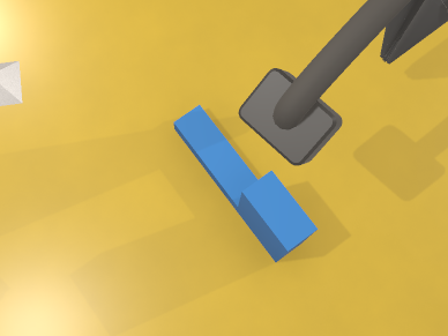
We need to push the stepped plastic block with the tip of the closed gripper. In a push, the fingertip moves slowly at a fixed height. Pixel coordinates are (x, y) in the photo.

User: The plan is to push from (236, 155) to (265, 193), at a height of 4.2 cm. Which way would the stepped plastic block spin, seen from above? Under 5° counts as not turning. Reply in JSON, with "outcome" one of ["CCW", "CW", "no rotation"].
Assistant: {"outcome": "no rotation"}
